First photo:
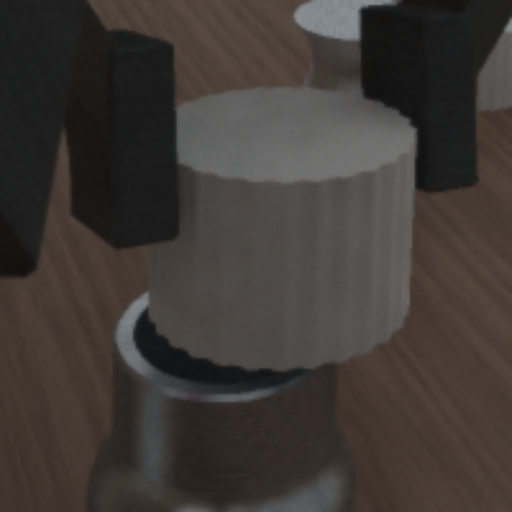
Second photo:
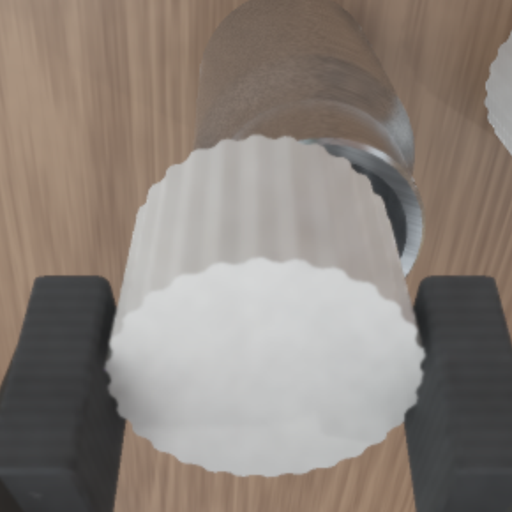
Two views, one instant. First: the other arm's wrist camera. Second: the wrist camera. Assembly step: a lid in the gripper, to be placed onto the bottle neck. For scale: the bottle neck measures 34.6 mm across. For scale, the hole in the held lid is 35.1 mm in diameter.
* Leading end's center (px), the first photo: [280, 301]
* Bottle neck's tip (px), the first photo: [227, 327]
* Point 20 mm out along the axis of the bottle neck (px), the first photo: [230, 208]
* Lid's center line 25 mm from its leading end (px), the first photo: [284, 149]
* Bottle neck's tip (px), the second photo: [318, 241]
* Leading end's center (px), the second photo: [262, 252]
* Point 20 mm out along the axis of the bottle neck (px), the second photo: [334, 318]
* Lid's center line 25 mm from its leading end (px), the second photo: [265, 366]
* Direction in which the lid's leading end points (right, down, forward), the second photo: [-0.02, -0.67, 0.74]
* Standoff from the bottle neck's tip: 2 mm
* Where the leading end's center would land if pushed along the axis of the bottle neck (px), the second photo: [262, 246]
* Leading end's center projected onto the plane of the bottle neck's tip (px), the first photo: [279, 311]
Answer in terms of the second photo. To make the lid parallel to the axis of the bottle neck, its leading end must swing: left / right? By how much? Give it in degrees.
Left, 2°
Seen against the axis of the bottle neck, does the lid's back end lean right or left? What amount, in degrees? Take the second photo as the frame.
Left, 2°
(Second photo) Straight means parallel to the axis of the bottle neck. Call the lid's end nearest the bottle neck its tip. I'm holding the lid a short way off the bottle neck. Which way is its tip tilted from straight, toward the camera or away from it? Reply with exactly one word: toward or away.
toward
